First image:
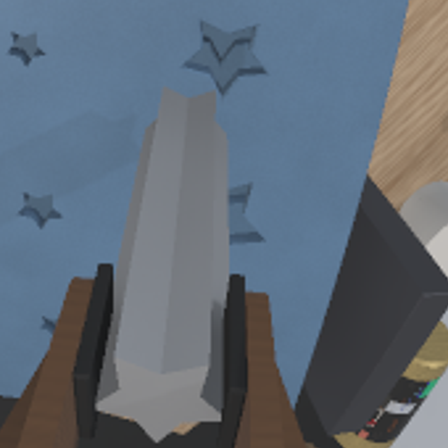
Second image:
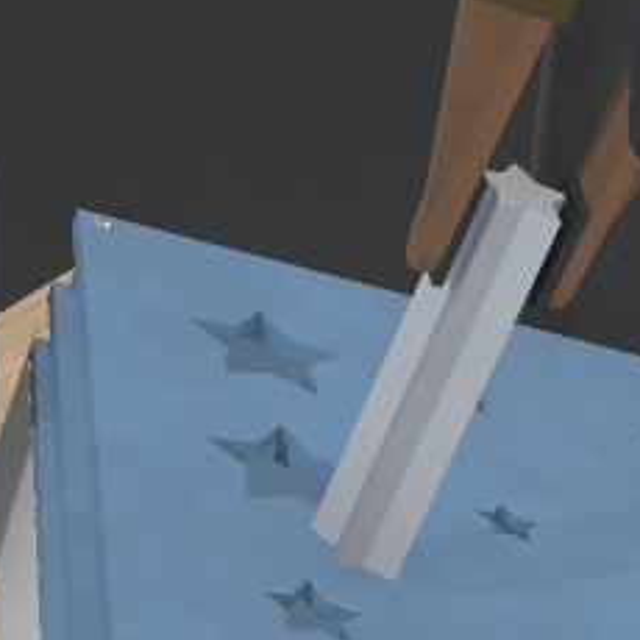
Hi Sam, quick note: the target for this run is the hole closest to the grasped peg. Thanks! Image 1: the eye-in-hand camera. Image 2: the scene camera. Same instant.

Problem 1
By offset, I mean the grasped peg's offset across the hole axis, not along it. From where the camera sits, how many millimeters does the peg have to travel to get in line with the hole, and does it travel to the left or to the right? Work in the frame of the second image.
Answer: 3.4 mm, to the left
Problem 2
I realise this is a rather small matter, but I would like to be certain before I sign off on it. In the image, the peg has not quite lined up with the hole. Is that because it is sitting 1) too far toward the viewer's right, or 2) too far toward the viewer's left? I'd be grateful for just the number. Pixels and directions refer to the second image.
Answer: 1
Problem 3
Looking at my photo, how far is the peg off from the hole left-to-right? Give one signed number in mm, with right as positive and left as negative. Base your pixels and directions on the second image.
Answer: +3.4 mm
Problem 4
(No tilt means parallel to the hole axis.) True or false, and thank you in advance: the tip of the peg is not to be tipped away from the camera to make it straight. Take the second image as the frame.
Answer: True
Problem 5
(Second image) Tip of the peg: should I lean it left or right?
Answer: Right.
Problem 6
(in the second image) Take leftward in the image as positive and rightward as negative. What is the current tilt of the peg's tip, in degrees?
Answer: 2°
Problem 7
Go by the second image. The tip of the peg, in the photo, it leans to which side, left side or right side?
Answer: left
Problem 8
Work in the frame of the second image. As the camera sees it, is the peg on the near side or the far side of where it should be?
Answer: the far side
